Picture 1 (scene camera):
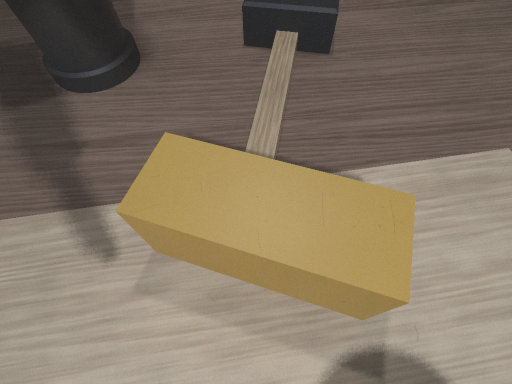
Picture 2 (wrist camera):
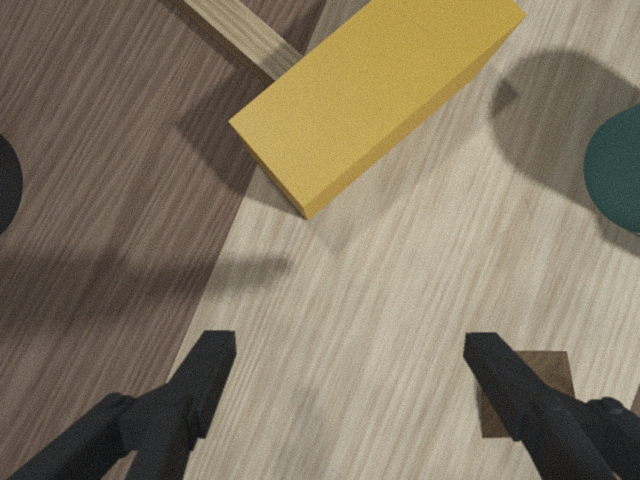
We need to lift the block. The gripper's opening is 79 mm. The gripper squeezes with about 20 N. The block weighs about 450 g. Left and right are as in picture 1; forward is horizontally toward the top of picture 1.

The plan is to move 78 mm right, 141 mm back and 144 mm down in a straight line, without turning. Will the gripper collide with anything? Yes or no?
Yes
